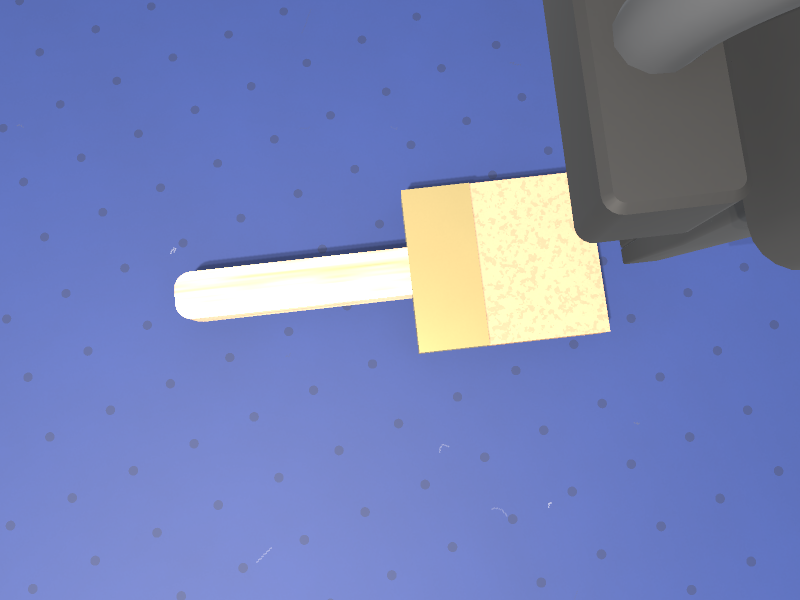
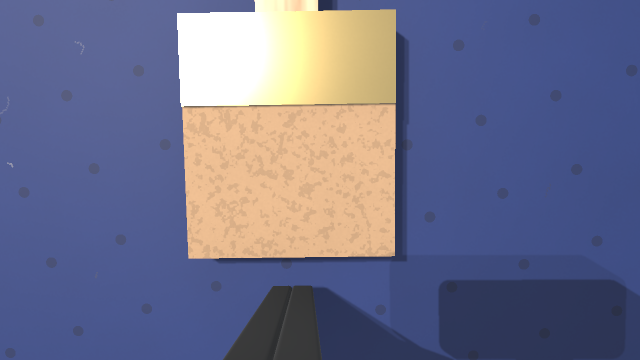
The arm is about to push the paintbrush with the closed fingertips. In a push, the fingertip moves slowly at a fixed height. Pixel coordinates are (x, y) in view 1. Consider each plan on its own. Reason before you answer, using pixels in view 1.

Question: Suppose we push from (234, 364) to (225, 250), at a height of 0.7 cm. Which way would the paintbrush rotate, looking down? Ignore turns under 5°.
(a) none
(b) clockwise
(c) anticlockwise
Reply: Center of mass: (434, 270)
Looking along the push, its line passes 7.9 cm left of the center of mass.
Pushing on the left turns it clockwise.
Answer: b

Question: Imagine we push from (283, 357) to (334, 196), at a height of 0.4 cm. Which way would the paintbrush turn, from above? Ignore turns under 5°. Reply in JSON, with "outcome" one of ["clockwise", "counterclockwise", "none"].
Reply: Center of mass: (434, 270)
Looking along the push, its line passes 4.6 cm left of the center of mass.
Pushing on the left turns it clockwise.
Answer: {"outcome": "clockwise"}

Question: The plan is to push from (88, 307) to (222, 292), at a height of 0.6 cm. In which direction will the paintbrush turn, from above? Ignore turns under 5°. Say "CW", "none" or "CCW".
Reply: Center of mass: (434, 270)
Looking along the push, its line passes 0.1 cm left of the center of mass.
That leaves almost no lever to turn it.
Answer: none
